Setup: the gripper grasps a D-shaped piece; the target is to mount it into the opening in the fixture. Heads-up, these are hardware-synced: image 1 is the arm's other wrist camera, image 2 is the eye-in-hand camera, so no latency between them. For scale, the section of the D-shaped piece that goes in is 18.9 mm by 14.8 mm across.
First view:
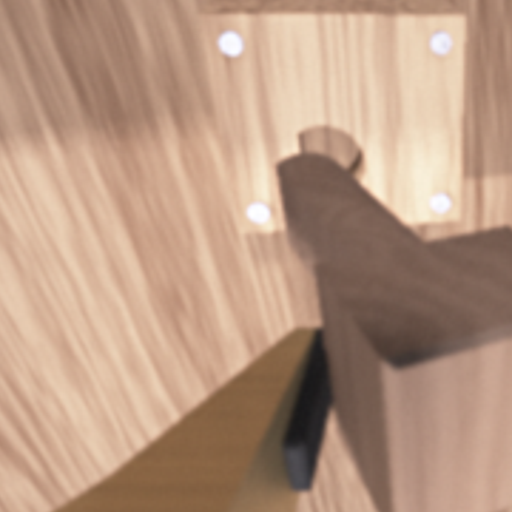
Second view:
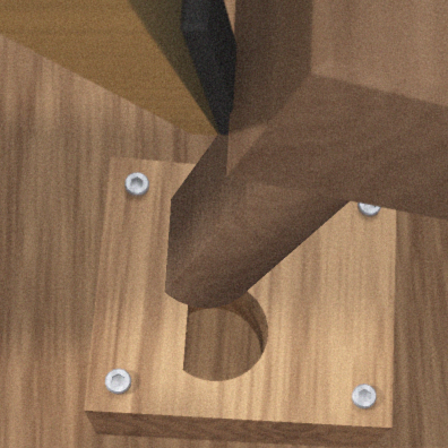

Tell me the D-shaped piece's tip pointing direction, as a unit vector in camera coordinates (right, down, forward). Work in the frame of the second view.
[-0.42, 0.27, 0.87]
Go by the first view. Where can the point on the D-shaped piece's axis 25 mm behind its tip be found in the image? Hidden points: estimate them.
(349, 247)
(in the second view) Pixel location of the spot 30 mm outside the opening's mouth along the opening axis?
(222, 282)
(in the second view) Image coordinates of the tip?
(200, 251)
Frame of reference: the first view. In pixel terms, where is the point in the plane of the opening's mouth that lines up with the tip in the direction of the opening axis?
(307, 147)
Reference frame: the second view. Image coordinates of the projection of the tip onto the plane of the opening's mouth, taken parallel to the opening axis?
(198, 305)
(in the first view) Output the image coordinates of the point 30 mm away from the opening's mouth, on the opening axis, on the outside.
(328, 216)
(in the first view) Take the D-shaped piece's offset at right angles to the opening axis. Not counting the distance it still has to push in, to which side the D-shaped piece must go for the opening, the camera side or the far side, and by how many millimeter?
To the far side, 4.3 mm.
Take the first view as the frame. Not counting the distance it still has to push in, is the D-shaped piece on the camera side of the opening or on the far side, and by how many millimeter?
On the camera side, 4.3 mm.
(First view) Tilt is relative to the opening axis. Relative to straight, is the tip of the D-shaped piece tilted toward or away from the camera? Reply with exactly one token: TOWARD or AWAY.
AWAY
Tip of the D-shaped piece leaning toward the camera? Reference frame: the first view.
No
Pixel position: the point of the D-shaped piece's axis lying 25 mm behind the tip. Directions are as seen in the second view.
(254, 191)
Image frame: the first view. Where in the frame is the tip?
(307, 199)
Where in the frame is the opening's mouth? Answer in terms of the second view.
(216, 330)
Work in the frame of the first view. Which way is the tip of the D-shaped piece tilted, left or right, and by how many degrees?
Left, 16 degrees
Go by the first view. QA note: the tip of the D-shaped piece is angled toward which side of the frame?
Left
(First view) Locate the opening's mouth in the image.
(325, 165)
